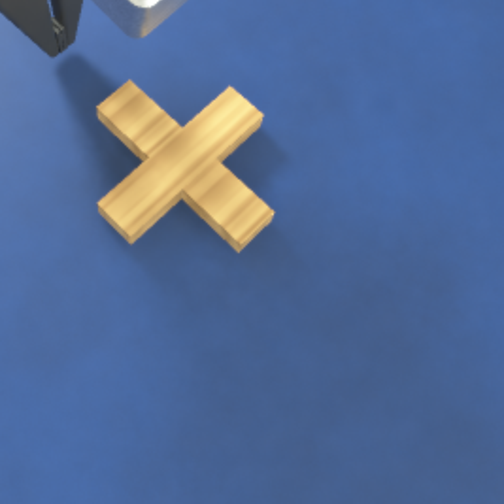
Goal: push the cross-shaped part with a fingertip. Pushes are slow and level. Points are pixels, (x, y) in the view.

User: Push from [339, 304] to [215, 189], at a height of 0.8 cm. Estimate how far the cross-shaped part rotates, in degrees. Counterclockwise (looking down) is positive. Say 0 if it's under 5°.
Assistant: 0
